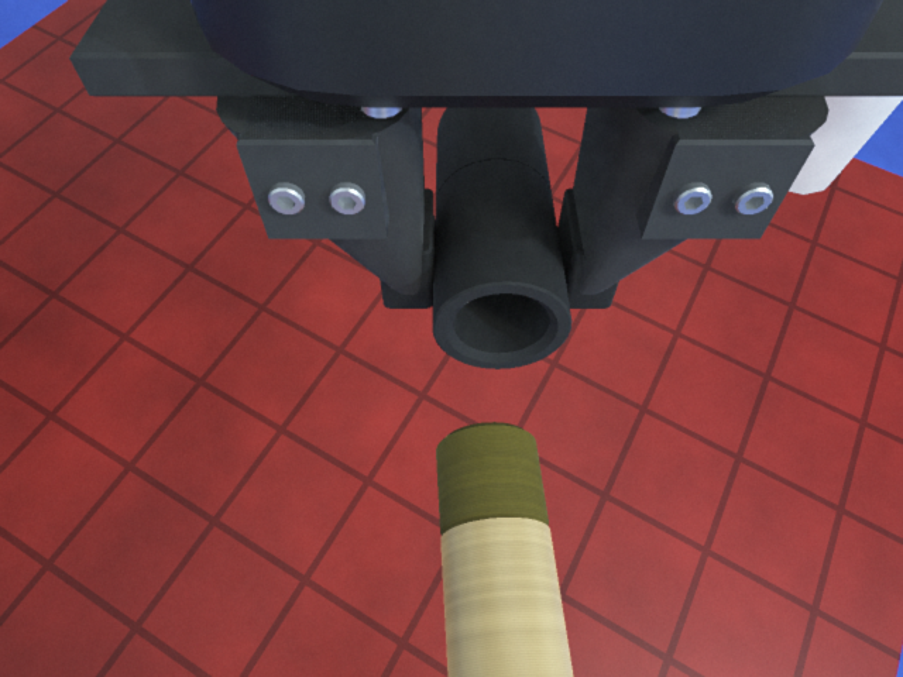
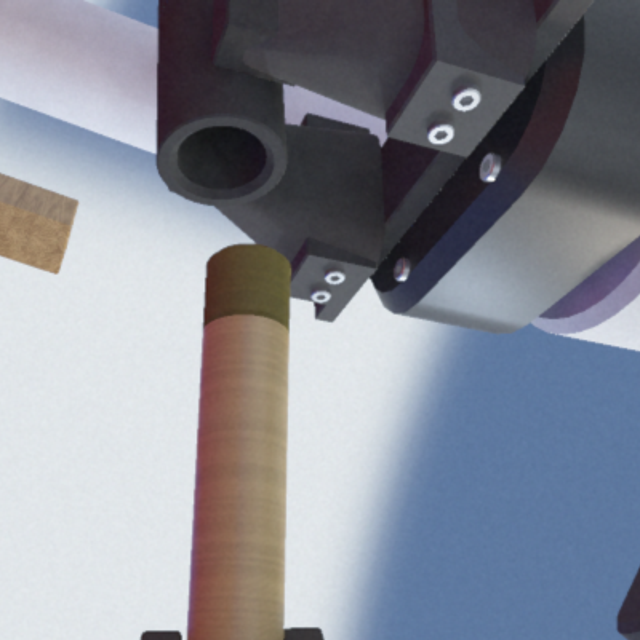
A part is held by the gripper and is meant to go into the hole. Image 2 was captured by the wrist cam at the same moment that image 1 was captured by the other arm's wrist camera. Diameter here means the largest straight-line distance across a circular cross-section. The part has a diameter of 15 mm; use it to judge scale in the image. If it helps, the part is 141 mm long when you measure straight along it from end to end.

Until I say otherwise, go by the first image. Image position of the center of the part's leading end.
(485,442)

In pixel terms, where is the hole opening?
(501,330)

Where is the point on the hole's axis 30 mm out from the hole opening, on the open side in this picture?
(512,488)

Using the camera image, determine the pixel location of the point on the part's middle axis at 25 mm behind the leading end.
(504,622)

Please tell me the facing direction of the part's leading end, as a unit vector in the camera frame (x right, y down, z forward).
[-0.06, -0.81, 0.58]

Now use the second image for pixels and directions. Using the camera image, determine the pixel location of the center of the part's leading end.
(248,263)

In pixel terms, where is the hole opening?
(221,165)

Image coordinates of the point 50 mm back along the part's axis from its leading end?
(238,539)

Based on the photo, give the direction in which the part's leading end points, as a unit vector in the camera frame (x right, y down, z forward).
[0.04, -0.96, 0.29]

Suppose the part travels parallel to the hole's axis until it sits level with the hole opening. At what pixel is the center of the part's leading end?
(244,154)

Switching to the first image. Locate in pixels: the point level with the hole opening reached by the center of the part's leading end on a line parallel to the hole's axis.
(480,318)

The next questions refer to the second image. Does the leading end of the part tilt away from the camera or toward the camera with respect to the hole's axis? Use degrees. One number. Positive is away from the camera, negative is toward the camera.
-2.8

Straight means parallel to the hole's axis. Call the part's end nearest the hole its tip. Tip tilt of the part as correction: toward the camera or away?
As correction, the tip should be tilted 2.8° away from the camera.

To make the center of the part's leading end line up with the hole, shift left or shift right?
left

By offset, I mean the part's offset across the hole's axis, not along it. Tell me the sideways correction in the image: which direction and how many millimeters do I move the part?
Left, 4 mm

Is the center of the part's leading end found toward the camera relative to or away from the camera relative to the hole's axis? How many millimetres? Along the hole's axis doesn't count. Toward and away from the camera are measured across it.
toward, 3 mm

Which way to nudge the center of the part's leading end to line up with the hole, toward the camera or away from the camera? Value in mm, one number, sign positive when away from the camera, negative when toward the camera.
3

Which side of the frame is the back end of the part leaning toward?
Left

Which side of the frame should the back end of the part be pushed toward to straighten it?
Right
